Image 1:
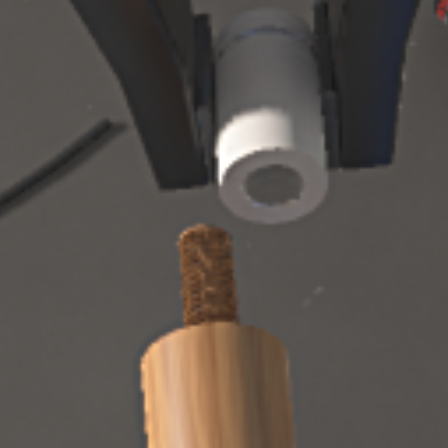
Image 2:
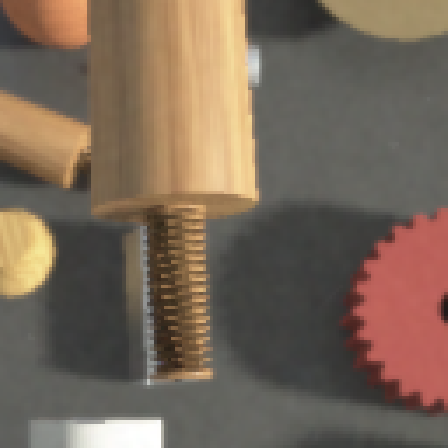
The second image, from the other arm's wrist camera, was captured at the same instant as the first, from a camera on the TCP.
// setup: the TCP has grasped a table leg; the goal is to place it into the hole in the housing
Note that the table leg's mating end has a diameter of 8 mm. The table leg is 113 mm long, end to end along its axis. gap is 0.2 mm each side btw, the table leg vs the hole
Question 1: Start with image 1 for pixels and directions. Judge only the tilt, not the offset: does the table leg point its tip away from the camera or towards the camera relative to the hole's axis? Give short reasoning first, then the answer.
If it were straight, the table leg would be seen about 50° from end-on
It's seen about 53° from end-on
Its back end leans 53 - 50 = 3° away from the camera, so its tip points towards the camera
Final answer: towards

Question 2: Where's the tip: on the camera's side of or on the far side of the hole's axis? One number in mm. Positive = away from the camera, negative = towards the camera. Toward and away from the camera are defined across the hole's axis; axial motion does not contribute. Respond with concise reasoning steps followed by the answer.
Image 1: tip at [205, 240], hole at [273, 187]
Image 2: tip at [180, 378], hole at [95, 420]
Let g be the gap along the axis, d the offset away from image 1's camera, and s the offset to the right in image 1
s ≈ -10.2 mm
In image 1 it looks 6.7 mm out along the axis: 0.75 g + 0.67 d + 0.03 s = 6.7
In image 2 it looks 5.2 mm out along the axis: 1.0 g + 0.04 d = 5.2
Solving: g = 5.0 mm, d = 4.9 mm
Final answer: 4.9

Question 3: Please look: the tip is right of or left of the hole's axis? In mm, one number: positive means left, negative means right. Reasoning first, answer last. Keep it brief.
Tip at [205, 240], hole at [273, 187]
Gap along the axis ≈ 5.0 mm
Pushed straight in, it lands at [204, 213]
Its miss has a component of 70.4 px left
Scale that way ≈ 6.89 px/mm
Offset = 70.4 / 6.89 = 10.2 mm
Final answer: 10.2

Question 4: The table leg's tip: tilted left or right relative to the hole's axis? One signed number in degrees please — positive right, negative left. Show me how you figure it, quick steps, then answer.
Tip at [205, 240]
30 mm back along its center line: [219, 420]
If it were straight, that would be at [210, 416]
The difference has a component of 8.9 px right
At about 7.39 px/mm, that's 8.9 / 7.39 = 1.2 mm
Its back end leans asin(1.2 / 30) = 2° that way, so its tip points left
Final answer: -2

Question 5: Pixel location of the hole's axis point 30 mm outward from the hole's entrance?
[284, 361]

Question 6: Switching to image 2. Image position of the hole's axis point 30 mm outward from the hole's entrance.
[94, 170]

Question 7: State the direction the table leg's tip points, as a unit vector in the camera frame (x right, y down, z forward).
[0.04, 1.00, -0.02]

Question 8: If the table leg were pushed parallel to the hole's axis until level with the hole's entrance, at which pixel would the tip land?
[180, 418]

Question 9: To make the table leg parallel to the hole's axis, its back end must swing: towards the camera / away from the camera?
towards

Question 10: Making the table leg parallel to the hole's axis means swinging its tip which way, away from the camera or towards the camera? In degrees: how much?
away, 2°
